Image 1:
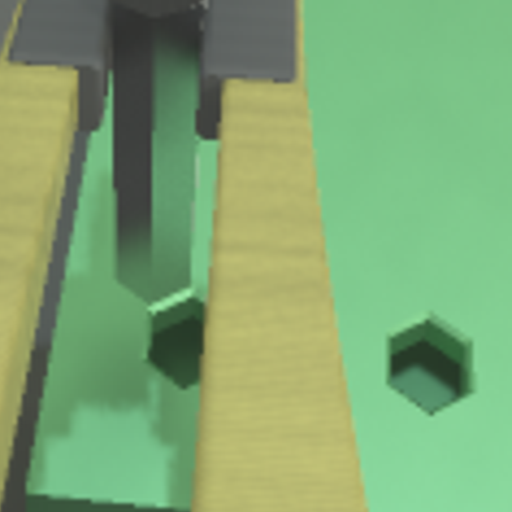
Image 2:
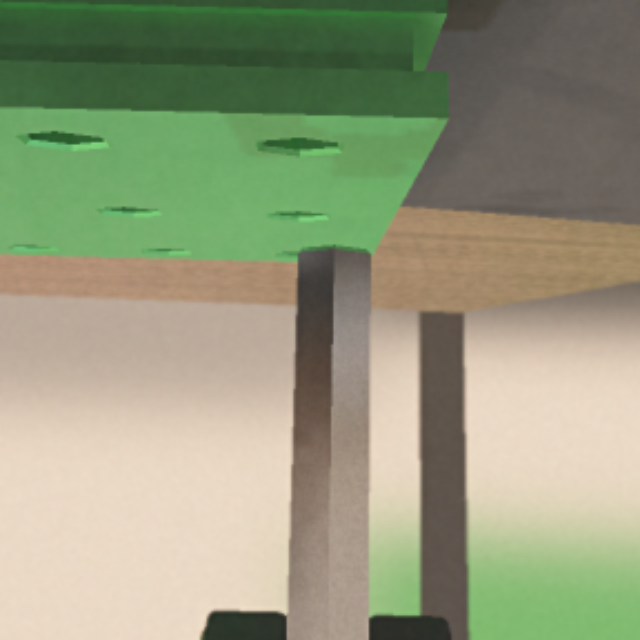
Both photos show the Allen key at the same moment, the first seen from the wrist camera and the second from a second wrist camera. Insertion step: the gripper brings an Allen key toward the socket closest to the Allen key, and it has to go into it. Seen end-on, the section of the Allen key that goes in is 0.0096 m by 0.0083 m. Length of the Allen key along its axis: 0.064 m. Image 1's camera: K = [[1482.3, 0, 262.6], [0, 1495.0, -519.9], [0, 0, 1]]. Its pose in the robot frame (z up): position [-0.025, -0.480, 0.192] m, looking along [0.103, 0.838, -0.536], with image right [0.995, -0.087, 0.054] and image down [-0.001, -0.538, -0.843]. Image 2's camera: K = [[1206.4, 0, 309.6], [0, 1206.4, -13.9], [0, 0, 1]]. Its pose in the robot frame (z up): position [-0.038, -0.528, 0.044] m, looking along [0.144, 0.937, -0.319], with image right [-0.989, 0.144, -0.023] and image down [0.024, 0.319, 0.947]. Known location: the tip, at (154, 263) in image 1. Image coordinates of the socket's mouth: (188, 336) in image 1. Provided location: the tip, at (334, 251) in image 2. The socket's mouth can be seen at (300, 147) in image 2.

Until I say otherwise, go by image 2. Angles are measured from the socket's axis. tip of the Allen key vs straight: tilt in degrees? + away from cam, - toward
+4.5°
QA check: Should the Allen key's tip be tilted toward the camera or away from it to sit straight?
The tip should be tilted 4.5° toward the camera.
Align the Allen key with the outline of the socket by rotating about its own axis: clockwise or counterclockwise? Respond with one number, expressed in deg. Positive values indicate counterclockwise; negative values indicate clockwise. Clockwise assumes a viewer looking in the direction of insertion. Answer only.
-1.6
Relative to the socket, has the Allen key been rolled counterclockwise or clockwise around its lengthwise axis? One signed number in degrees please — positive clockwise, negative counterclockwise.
-1.6
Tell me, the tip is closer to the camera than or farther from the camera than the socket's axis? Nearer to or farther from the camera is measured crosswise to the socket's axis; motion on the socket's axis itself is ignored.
farther
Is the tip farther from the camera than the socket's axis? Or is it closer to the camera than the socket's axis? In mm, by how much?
farther, 1.5 mm
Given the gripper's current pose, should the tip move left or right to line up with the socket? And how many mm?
left, 4.3 mm
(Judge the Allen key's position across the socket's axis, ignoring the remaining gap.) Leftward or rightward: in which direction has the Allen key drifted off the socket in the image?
Rightward
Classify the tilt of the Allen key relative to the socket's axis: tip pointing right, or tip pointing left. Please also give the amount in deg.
right, 0.1 degrees
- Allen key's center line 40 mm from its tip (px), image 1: (158, 60)
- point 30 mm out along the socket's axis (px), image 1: (196, 182)
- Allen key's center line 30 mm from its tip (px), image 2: (329, 535)
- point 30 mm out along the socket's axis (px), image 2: (293, 417)
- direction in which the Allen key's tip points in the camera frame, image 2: [0.03, -0.92, 0.39]
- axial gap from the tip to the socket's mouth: 11.8 mm
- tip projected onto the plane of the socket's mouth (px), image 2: (336, 150)
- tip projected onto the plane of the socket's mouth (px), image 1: (153, 320)
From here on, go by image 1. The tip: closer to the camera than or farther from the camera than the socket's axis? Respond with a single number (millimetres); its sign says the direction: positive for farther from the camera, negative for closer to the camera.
1.7
